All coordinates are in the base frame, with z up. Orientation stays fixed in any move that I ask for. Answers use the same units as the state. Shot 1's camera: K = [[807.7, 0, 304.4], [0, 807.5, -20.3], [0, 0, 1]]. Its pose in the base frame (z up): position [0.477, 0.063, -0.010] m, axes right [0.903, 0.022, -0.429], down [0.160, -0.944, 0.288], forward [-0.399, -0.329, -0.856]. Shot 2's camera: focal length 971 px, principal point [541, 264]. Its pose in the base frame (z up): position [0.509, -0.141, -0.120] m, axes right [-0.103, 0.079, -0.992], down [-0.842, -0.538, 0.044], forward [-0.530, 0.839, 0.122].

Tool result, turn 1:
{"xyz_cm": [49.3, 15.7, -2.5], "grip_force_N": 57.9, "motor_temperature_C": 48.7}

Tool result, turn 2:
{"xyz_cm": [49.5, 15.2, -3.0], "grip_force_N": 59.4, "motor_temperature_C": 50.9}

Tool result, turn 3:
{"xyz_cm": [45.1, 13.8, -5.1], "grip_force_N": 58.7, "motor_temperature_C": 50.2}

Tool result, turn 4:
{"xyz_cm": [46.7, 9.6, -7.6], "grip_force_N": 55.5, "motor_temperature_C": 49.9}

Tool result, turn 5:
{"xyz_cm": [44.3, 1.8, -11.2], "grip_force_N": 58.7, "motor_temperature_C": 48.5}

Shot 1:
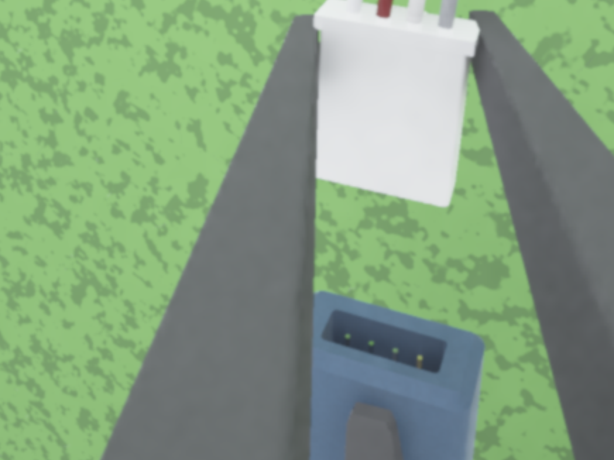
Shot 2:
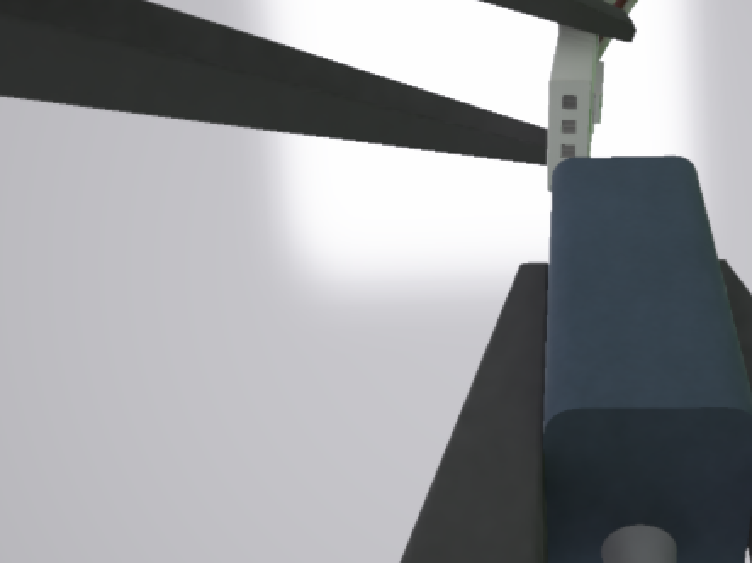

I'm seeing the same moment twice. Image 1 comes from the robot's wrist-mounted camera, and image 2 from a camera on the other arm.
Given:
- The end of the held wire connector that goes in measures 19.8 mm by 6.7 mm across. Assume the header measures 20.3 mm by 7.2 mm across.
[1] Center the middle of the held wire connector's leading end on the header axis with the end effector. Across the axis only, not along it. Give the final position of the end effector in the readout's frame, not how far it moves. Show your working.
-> Now at [44.3, 1.8, -11.2]
Move by [-0.1, 0.0, -0.6]
x: 44.3 - 0.1 = 44.2
y: 1.8 + 0.0 = 1.8
z: -11.2 - 0.6 = -11.8
=> [44.2, 1.8, -11.8]
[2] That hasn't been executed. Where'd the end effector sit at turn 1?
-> [49.3, 15.7, -2.5]
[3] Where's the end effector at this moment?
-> [44.3, 1.8, -11.2]
